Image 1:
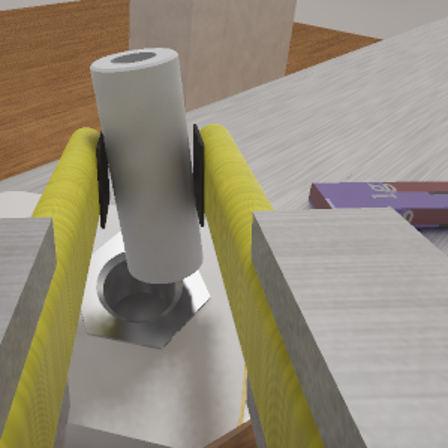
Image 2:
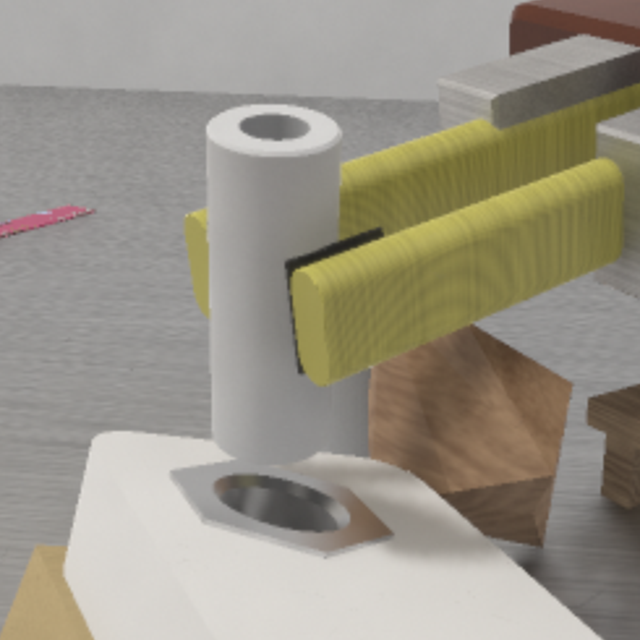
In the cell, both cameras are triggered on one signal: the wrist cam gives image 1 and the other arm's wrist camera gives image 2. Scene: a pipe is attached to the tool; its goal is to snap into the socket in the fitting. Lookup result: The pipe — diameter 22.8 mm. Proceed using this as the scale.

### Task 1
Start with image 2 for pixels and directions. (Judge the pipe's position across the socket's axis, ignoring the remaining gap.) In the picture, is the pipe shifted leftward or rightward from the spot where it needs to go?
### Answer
It's shifted leftward.
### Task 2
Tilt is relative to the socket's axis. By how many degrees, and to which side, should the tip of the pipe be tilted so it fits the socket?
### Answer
11° to the left
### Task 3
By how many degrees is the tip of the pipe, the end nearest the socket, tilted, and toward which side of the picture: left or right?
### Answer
11° to the right
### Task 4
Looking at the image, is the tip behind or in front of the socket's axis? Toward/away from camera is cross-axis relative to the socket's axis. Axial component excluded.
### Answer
Behind
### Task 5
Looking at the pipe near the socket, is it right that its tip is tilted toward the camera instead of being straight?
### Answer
No
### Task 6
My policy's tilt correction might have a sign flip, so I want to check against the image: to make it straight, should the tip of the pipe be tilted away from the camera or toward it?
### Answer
The tip should be tilted toward the camera.
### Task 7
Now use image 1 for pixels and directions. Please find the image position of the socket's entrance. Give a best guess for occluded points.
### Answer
(139,283)
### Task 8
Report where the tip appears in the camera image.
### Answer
(165,260)
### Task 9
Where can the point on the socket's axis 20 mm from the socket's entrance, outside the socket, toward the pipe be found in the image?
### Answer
(136,244)
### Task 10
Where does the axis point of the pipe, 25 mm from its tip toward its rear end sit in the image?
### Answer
(153,186)
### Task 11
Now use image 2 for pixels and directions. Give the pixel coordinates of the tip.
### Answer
(271,431)
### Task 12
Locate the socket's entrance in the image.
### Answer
(282,502)
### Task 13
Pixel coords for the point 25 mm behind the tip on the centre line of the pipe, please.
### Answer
(272,318)
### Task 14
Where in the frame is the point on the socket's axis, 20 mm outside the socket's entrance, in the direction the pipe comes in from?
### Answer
(308,404)
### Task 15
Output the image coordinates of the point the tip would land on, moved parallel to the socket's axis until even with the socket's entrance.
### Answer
(257,484)
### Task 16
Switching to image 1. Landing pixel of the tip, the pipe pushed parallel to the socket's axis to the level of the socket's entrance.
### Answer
(165,282)
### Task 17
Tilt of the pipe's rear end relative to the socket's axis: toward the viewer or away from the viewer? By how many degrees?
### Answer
21° away
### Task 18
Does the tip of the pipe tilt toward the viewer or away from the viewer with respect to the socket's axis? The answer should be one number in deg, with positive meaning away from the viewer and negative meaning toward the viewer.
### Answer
-21
